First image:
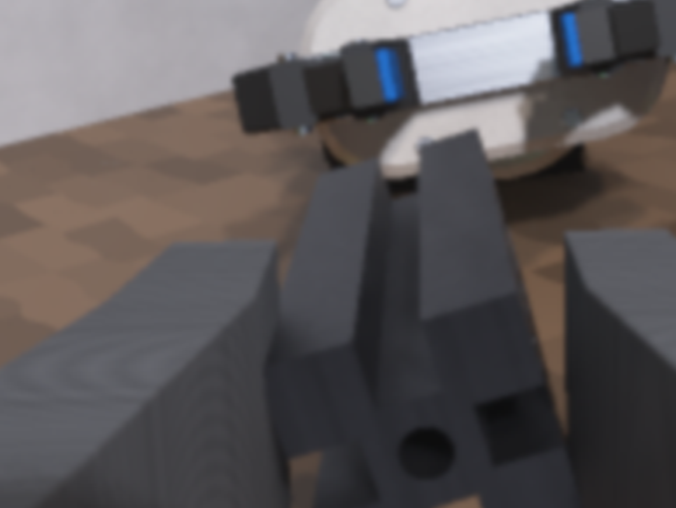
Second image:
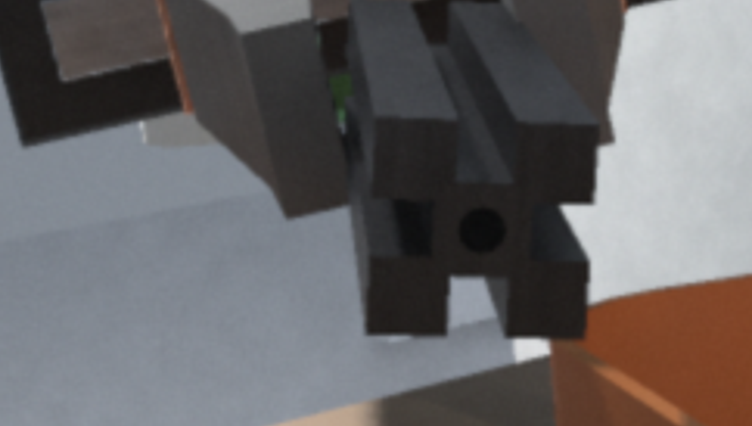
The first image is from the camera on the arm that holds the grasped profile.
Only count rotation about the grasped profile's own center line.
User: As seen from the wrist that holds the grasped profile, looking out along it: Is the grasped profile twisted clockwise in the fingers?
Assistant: no
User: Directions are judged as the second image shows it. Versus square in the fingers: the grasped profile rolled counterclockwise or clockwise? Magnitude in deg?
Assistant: clockwise, 15 degrees
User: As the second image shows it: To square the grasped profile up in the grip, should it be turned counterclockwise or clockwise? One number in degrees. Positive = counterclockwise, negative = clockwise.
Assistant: +15
